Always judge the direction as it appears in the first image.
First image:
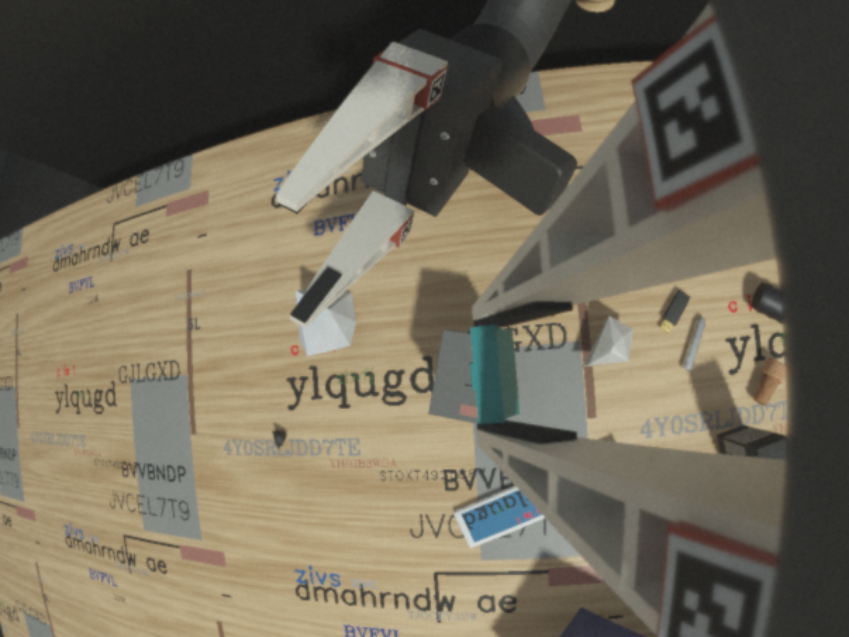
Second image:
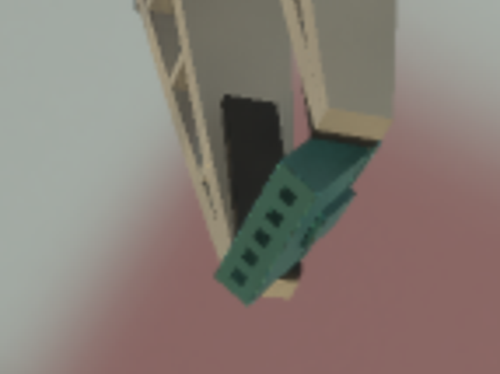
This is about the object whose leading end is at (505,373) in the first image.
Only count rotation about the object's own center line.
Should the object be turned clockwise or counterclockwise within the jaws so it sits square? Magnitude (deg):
3° clockwise

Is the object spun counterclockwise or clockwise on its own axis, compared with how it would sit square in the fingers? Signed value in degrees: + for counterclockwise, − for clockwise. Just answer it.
+3
